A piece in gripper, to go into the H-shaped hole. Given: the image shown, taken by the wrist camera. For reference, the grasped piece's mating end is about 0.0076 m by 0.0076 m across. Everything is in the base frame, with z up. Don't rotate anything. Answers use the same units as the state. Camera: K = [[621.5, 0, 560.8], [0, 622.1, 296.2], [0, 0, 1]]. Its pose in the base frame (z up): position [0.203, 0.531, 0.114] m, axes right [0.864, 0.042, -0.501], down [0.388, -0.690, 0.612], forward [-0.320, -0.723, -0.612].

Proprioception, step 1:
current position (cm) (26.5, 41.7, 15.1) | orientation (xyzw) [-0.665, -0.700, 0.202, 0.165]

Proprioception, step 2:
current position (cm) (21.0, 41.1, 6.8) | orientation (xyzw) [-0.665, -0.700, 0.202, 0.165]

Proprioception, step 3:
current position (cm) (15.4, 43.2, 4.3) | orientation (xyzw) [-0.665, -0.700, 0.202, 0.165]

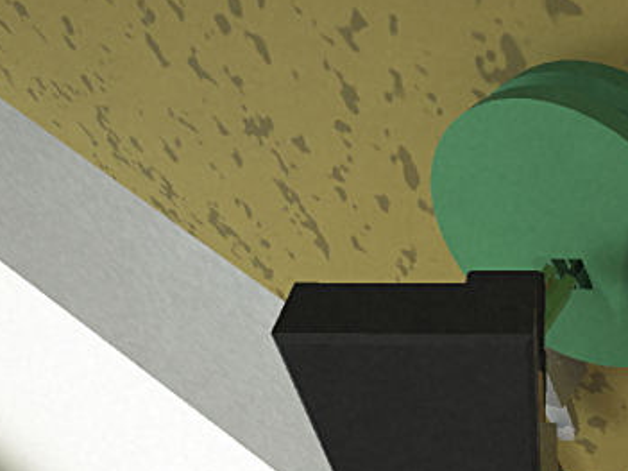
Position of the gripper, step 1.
(26.5, 41.7, 15.1)
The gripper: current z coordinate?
4.3
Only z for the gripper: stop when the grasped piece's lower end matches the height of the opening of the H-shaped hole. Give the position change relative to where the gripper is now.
(0.0, 0.0, -0.6)
